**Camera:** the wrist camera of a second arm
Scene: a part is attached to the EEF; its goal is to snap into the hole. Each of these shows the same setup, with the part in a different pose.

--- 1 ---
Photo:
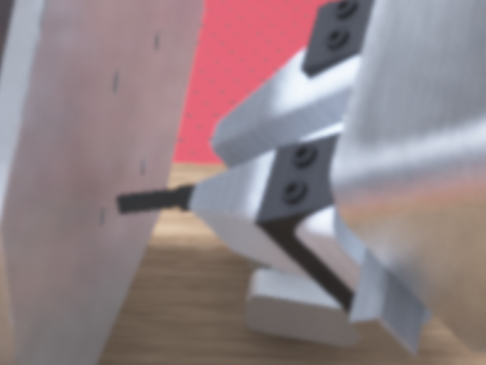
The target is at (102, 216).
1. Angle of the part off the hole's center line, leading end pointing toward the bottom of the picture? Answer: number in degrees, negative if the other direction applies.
19.5
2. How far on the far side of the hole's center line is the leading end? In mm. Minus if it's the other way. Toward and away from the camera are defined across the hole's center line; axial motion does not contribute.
-1.3
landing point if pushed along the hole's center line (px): (104, 202)

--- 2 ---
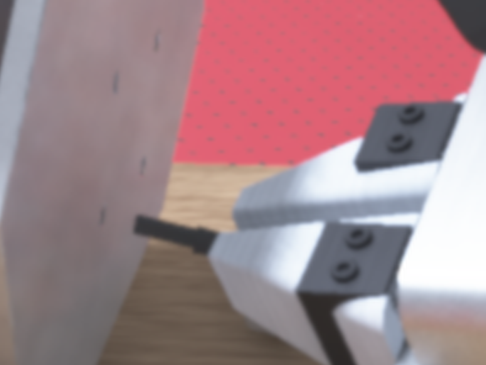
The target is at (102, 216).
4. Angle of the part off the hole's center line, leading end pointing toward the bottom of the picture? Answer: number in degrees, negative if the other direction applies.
0.0
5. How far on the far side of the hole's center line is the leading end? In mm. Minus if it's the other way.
-0.1
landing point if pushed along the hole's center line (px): (102, 217)

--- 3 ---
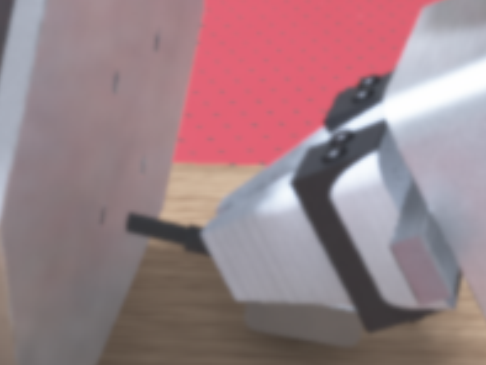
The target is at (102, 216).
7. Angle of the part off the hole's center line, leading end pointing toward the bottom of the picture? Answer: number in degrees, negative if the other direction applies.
0.0
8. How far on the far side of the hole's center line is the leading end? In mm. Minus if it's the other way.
0.0
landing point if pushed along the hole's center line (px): (102, 216)

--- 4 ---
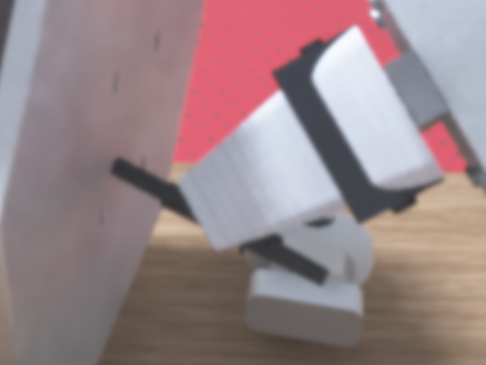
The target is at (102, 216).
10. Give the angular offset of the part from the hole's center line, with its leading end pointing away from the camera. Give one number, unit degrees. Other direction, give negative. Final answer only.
5.7
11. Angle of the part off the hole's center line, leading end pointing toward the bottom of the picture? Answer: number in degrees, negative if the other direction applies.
-14.4
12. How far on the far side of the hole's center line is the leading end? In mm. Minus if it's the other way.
-2.8
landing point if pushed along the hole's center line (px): (110, 165)

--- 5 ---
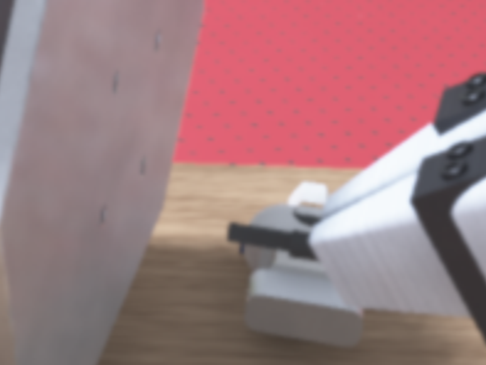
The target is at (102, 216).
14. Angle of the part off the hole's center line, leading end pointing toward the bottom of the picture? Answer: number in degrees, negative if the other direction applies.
3.7
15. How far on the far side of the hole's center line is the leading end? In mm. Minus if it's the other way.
3.5
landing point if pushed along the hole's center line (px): (109, 204)
